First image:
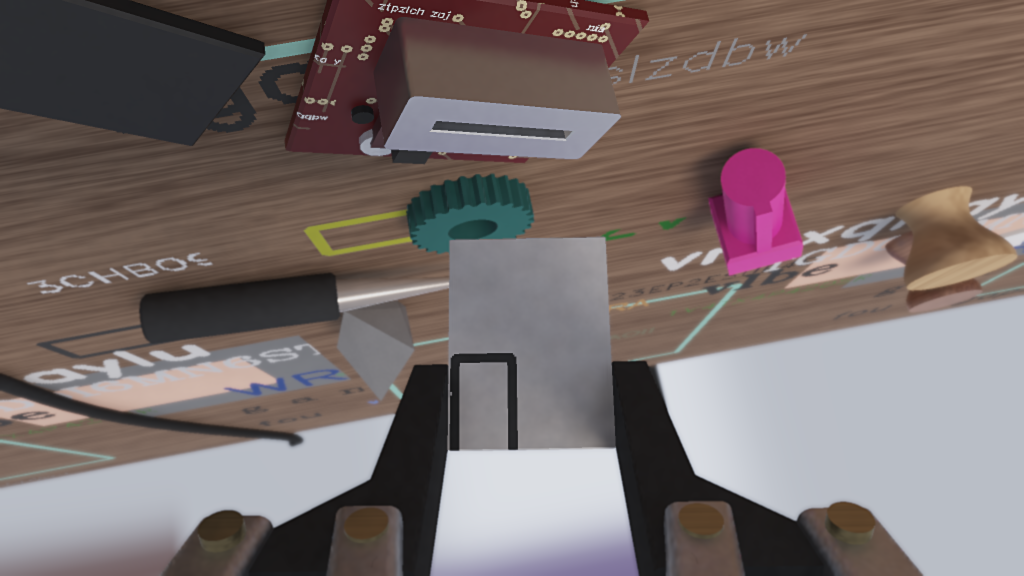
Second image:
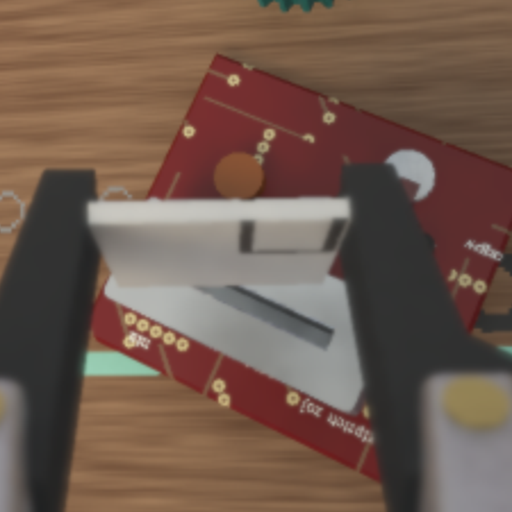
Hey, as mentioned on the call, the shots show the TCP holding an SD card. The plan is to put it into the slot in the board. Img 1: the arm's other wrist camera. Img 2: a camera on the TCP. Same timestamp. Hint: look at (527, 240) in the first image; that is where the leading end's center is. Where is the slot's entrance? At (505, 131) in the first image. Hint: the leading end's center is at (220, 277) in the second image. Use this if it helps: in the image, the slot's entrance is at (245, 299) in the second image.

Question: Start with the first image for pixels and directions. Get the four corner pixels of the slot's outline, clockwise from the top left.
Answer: (437, 121), (573, 131), (565, 140), (431, 131)
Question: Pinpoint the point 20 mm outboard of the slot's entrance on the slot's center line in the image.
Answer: (528, 244)
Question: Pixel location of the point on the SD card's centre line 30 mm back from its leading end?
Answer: (531, 436)
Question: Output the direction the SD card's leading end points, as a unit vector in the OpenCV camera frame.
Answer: [-0.01, -0.96, 0.27]
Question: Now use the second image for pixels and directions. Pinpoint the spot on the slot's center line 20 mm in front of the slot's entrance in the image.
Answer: (218, 276)
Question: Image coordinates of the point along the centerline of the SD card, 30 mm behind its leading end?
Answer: (218, 216)
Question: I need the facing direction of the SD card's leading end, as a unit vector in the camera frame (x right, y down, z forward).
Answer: [0.03, 0.38, 0.93]
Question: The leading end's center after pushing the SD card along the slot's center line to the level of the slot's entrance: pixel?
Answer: (245, 299)
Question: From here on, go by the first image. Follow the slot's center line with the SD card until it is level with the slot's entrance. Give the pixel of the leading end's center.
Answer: (504, 131)
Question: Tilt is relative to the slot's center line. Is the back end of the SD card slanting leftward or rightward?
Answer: It slants leftward.
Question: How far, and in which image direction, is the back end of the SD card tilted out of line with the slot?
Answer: 10.0° to the left
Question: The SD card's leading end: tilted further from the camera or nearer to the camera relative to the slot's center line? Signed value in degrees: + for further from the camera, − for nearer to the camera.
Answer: -1.1
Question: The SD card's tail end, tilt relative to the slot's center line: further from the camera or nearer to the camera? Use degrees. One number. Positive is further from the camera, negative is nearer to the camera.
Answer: 1.1
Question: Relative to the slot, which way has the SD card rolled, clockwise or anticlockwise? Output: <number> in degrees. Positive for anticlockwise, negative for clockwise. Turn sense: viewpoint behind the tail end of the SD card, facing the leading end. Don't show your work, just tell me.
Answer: 26.7
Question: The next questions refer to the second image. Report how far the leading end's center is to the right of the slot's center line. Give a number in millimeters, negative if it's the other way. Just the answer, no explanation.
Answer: 0.1
